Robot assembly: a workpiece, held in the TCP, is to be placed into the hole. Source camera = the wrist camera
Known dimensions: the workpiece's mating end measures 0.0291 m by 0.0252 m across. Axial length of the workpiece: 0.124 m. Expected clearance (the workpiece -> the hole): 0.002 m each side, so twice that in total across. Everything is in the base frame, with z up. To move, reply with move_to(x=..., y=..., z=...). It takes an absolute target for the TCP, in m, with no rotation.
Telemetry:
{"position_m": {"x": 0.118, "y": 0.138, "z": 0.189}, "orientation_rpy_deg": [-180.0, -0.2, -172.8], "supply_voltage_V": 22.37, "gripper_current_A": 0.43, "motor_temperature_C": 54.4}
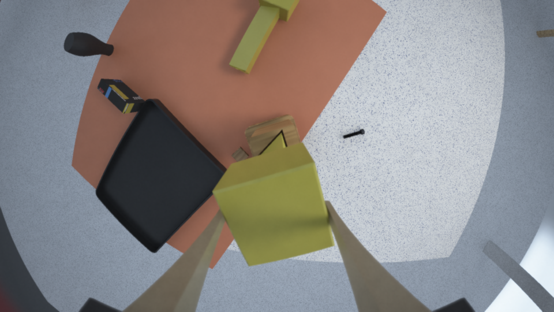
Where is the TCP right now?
{"x": 0.118, "y": 0.138, "z": 0.189}
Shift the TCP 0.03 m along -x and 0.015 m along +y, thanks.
move_to(x=0.088, y=0.153, z=0.189)
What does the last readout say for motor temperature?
54.4 C
